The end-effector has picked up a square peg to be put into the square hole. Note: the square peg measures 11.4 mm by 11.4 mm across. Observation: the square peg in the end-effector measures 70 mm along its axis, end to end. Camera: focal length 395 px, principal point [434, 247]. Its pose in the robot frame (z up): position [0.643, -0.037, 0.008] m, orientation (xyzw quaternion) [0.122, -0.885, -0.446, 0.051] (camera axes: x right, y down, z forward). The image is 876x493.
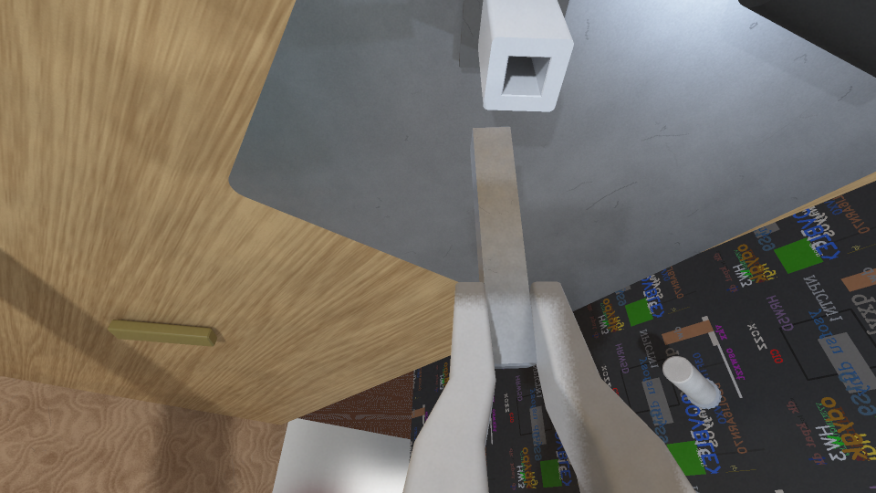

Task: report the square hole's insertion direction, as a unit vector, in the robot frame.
[0.00, 0.00, -1.00]
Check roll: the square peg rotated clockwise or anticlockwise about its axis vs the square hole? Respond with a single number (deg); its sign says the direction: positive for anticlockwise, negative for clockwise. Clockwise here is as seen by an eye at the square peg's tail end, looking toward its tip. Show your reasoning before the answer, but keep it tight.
Across its tip, its midline runs from [473, 137] to [505, 136]
Matched to the square hole, that would run from [473, 137] to [505, 137]
So it's rolled about 2° anticlockwise
Answer: +2
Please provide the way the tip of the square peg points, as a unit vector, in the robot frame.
[0.12, -0.26, -0.96]
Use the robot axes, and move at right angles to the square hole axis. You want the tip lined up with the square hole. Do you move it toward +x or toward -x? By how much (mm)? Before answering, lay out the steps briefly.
Move to the right ≈ 13.5 mm, along [-0.86, -0.51, 0.00]
Move further from the camera ≈ -11.3 mm, along [-0.51, 0.86, 0.00]
x: 13.5 × -0.86 + -11.3 × -0.51 = -5.8 mm
Answer: 5.8 mm -x
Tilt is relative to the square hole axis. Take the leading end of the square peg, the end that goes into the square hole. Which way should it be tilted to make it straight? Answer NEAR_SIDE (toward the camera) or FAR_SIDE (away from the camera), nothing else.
FAR_SIDE
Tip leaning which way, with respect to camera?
Toward the camera.
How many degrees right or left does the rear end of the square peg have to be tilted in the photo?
2° right.
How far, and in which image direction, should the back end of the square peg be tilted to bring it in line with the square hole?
2° to the right
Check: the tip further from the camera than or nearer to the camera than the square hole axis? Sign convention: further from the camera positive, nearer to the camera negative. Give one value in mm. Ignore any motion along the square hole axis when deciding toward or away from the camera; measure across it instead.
+11.3
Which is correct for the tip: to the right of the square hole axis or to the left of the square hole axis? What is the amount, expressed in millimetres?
13.5 mm left
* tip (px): [489, 137]
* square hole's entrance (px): [525, 77]
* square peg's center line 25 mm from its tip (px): [495, 208]
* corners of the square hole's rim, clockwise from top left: [508, 56], [550, 58], [540, 96], [502, 95]
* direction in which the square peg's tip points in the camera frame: [-0.03, -0.94, 0.35]
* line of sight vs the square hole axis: 32 degrees
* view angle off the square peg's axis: 55 degrees
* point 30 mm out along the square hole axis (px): [539, 140]
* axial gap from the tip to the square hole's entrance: 9.9 mm
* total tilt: 17 degrees
